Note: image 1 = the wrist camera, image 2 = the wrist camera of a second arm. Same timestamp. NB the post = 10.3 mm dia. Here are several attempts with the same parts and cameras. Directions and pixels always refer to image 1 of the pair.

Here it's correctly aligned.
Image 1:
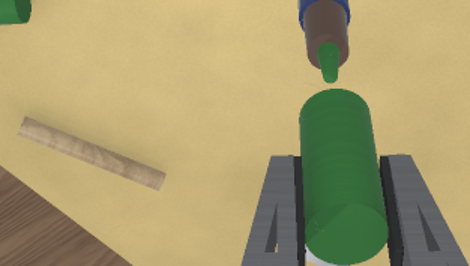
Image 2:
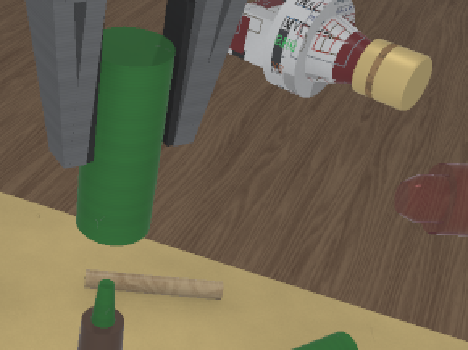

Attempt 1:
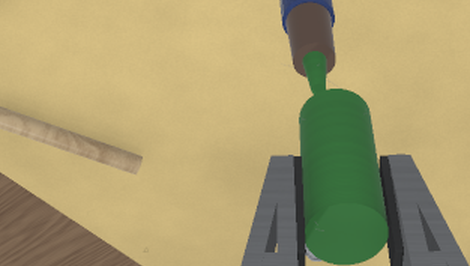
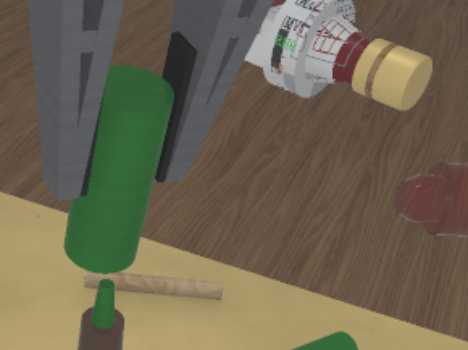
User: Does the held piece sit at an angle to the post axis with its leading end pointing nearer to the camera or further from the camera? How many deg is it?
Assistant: 4.7° further
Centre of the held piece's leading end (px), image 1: (334, 117)
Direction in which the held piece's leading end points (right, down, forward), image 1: [0.00, -0.62, 0.78]

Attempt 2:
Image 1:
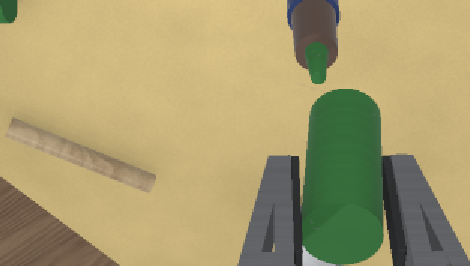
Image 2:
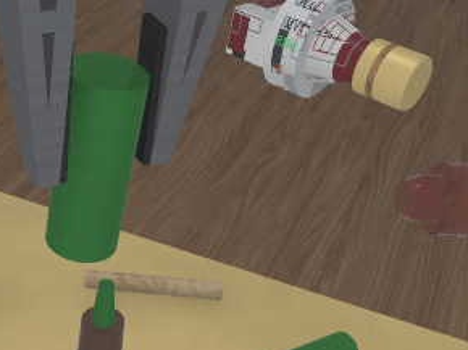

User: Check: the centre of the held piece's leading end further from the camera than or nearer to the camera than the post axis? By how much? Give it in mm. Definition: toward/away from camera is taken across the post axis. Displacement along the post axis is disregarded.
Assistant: 3.6 mm further
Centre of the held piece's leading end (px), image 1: (345, 117)
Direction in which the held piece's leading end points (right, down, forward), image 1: [0.08, -0.63, 0.78]

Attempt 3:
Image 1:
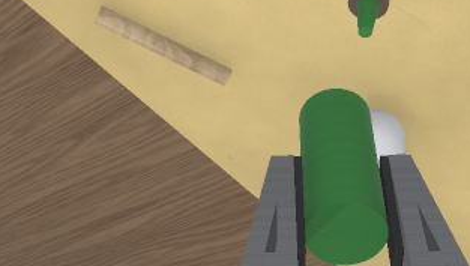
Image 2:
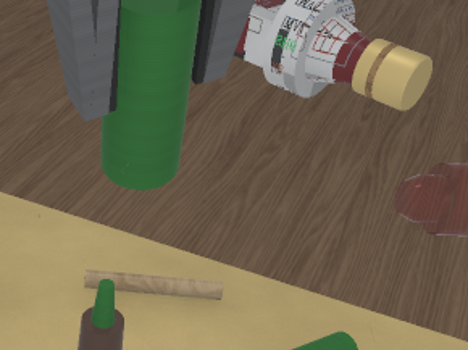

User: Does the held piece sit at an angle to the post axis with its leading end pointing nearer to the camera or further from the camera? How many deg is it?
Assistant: 10.2° further

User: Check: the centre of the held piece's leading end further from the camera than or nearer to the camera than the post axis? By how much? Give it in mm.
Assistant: 0.2 mm nearer
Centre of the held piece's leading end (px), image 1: (334, 117)
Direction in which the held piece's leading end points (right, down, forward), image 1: [0.00, -0.62, 0.78]

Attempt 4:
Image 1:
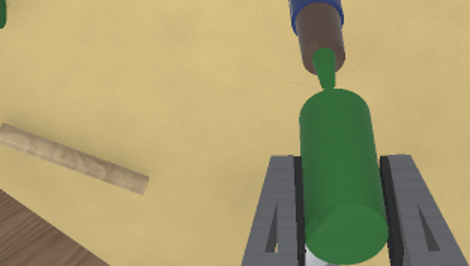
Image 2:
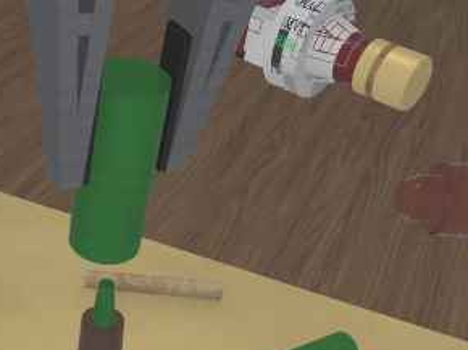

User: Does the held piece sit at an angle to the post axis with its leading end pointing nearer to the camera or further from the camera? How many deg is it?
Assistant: 1.3° further

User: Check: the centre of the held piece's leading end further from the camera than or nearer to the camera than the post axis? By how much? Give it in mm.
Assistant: 1.9 mm further
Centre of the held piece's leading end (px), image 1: (334, 117)
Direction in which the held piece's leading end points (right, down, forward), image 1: [0.00, -0.62, 0.78]
